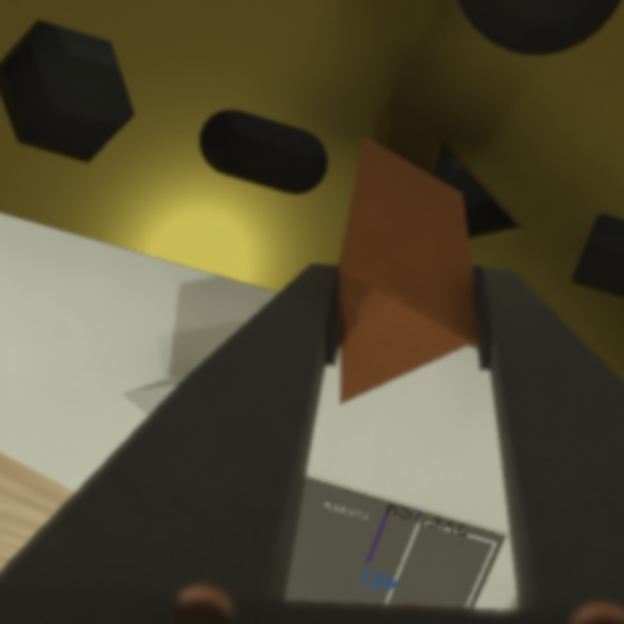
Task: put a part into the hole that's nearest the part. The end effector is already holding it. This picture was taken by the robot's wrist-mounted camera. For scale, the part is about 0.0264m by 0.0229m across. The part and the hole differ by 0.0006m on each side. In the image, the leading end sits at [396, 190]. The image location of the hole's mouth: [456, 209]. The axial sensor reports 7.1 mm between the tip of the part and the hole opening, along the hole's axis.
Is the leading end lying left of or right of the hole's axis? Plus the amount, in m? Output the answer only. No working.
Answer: Left, 0.0147 m

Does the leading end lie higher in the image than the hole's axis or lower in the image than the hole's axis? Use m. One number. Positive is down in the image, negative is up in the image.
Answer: -0.0065

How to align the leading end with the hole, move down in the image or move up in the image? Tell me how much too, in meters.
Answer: Down, 0.0065 m

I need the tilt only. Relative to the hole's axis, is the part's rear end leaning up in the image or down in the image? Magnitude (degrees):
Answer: Down, 4°

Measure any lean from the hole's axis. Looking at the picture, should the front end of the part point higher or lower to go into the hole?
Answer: lower

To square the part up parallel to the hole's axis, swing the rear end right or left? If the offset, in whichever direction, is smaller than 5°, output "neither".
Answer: neither

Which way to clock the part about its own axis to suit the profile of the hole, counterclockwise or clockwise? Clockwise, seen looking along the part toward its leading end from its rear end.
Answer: Clockwise

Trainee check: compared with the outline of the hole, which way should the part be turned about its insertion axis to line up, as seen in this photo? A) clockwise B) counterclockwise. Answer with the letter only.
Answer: A

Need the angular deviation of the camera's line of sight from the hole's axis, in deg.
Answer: 16°

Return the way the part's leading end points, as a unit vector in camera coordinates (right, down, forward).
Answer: [0.04, -0.42, 0.91]

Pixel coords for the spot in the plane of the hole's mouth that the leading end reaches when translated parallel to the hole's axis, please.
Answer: [396, 183]

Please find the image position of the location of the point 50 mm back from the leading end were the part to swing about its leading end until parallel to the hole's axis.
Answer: [397, 258]

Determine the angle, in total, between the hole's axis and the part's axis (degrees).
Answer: 5°
